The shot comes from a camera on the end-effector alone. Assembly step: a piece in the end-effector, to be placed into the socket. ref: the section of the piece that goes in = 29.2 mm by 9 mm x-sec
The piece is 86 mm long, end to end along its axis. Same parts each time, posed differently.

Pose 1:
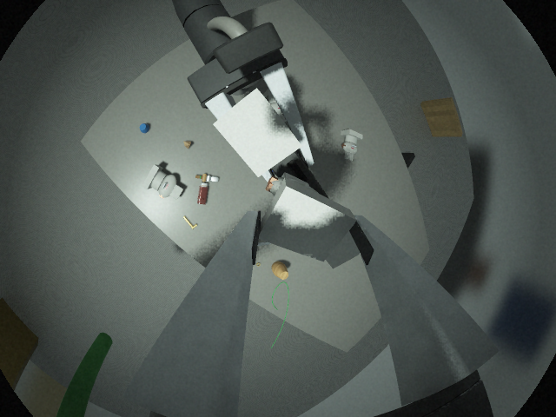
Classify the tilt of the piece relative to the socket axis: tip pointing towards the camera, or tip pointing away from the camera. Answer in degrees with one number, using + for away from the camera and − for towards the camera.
-1.6
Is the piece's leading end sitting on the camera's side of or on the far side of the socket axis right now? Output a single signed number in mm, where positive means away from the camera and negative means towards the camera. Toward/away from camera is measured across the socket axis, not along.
1.6
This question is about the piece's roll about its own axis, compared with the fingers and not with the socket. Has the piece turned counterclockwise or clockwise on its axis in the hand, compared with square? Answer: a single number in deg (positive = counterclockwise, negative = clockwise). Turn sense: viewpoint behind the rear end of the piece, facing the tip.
-24.2
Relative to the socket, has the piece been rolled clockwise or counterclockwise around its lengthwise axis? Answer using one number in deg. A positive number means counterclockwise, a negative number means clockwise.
27.0
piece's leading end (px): (294, 181)

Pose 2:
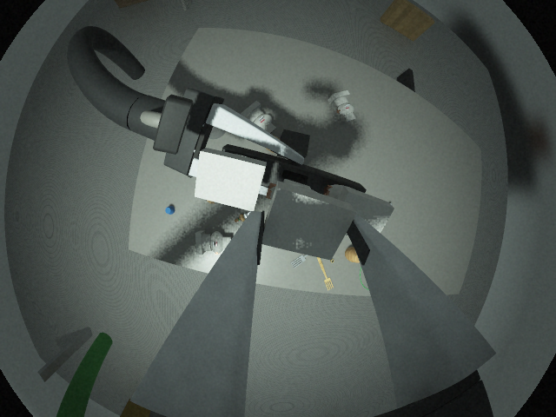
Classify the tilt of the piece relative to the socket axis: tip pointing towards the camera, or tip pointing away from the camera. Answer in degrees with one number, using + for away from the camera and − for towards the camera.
2.2
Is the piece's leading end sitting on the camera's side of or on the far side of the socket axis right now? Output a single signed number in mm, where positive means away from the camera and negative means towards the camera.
2.9
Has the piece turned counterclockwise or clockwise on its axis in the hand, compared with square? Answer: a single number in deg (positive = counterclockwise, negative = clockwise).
-14.9
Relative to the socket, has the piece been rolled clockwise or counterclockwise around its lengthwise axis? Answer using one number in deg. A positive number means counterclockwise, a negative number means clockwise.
-0.9
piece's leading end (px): (296, 186)

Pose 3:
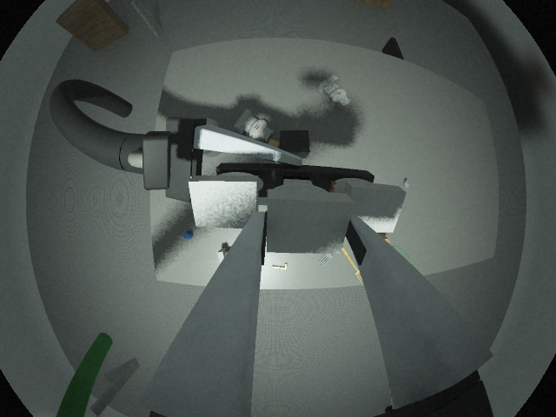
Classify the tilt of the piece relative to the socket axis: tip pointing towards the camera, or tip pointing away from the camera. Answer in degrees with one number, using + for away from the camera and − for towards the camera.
0.0
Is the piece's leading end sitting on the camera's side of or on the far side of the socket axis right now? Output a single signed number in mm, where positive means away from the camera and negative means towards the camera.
0.0
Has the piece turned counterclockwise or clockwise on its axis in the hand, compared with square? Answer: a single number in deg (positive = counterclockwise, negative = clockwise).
0.0
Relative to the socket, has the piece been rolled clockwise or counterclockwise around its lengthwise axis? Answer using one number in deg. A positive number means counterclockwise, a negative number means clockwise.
0.0
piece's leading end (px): (297, 183)

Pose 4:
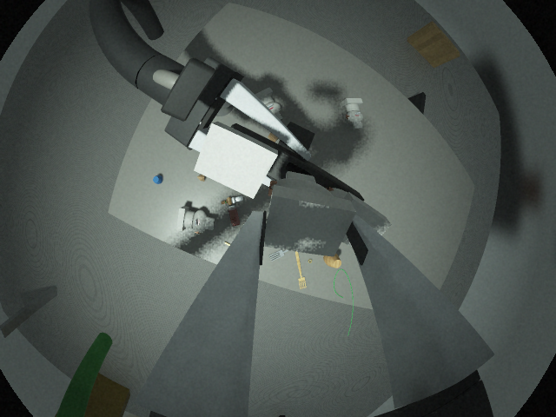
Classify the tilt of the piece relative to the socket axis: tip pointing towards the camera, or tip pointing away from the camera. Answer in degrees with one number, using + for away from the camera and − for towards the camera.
-2.4
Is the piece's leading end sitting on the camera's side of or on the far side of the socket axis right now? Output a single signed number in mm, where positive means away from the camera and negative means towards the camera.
0.0
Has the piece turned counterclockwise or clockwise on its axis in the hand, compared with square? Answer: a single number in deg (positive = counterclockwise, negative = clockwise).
-8.4
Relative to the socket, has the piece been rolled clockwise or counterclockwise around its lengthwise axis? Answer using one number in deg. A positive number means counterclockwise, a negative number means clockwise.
18.0
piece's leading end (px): (299, 177)

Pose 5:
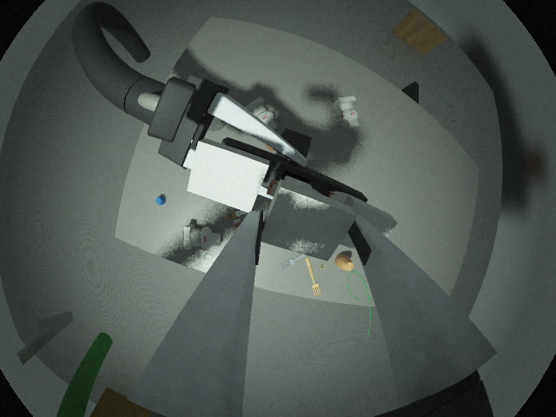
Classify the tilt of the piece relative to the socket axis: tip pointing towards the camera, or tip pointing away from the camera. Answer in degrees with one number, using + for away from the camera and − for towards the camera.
0.4
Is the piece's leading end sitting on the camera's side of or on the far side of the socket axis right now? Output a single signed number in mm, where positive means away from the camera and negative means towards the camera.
2.0
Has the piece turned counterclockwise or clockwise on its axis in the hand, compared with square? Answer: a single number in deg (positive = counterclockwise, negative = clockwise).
-18.5
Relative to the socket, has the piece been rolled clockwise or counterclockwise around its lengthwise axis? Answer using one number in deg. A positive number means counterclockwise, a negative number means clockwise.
1.4
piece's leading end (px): (296, 183)

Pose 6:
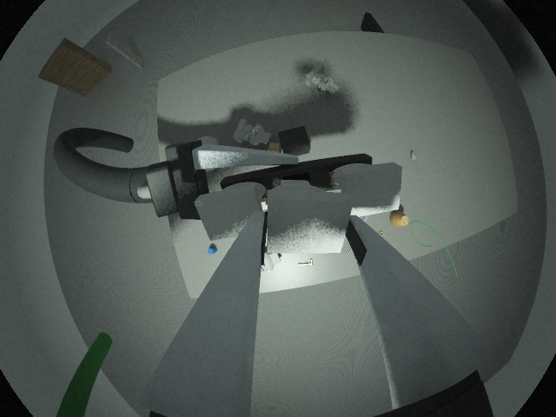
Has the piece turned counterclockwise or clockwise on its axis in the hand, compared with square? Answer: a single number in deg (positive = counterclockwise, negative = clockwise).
0.0
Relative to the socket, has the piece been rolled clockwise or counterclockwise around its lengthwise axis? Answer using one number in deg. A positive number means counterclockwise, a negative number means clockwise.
-13.3
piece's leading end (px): (294, 183)
